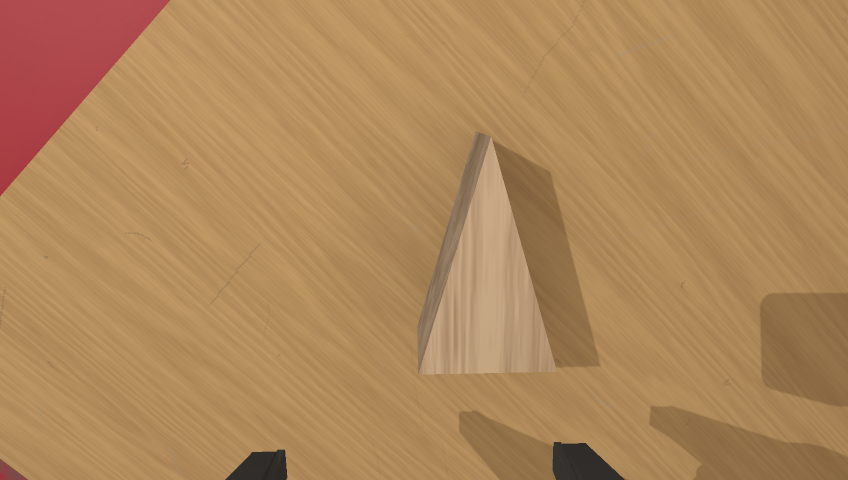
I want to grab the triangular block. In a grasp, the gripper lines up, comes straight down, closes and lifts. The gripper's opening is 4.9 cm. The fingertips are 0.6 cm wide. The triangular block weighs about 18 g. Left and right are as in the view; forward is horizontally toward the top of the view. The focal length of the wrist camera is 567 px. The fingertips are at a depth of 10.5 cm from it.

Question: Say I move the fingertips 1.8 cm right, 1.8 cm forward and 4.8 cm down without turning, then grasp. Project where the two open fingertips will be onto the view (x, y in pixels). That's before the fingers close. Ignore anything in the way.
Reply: (391, 286) and (579, 282)

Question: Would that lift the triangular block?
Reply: Yes
